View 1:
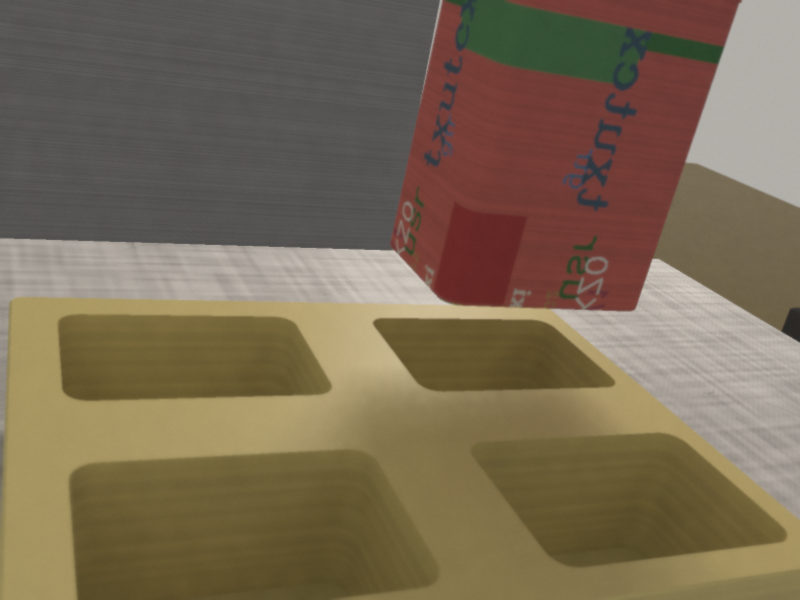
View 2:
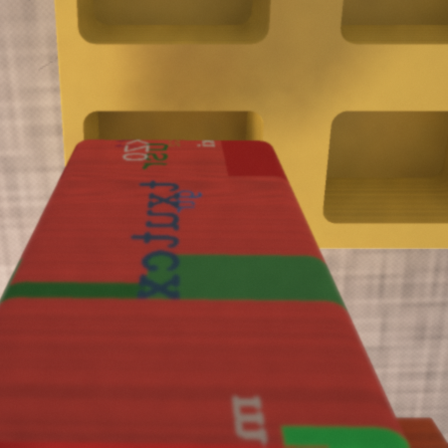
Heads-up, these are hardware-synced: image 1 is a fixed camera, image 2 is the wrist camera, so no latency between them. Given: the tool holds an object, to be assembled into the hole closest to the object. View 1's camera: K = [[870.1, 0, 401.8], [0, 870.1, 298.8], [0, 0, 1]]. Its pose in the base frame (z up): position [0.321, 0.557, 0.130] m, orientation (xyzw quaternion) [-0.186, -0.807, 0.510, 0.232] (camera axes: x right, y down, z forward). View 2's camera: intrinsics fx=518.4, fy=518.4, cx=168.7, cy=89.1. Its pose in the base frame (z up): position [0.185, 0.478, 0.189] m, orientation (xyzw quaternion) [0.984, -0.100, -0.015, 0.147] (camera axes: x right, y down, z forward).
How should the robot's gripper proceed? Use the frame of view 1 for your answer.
It's lined up and straight, so guide it straight in.
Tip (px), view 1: x=510, y=276
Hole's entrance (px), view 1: x=492, y=351
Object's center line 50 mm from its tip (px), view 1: x=564, y=81
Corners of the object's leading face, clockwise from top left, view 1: x=384, y=241, x=563, y=253, x=642, y=312, x=444, y=305
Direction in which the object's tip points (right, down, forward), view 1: [-0.20, 0.90, 0.38]
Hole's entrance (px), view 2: x=173, y=169
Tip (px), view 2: x=173, y=203
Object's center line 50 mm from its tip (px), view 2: x=171, y=331
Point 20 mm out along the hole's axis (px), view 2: x=173, y=199
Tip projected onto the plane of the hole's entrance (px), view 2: x=173, y=169
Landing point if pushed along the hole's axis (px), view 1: x=492, y=351
